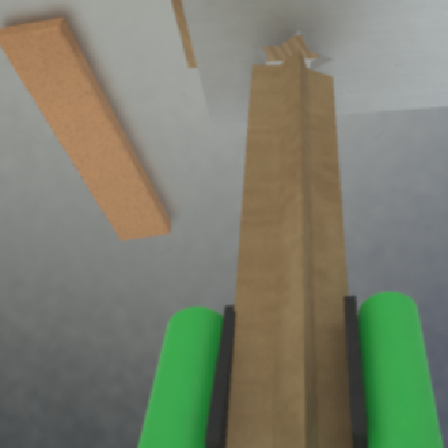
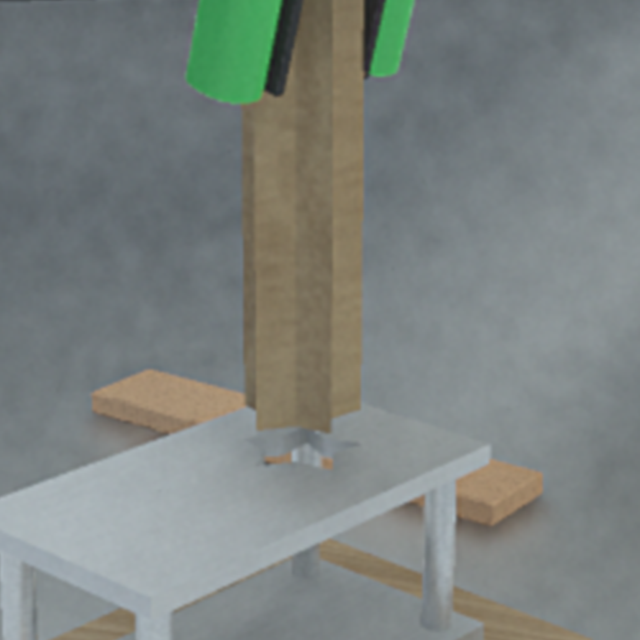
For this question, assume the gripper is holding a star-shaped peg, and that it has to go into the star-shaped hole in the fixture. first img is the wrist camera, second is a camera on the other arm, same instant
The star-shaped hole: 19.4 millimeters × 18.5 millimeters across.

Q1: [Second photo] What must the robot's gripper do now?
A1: It's lined up and straight, so push it straight in.
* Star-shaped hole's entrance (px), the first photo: (290, 62)
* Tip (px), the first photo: (290, 79)
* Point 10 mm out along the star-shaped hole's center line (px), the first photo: (289, 93)
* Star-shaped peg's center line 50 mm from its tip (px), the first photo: (289, 299)
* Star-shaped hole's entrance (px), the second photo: (299, 448)
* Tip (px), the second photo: (300, 414)
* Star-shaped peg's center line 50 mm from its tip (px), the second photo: (299, 101)
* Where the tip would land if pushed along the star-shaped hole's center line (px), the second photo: (300, 448)
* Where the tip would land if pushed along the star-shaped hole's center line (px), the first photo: (290, 62)
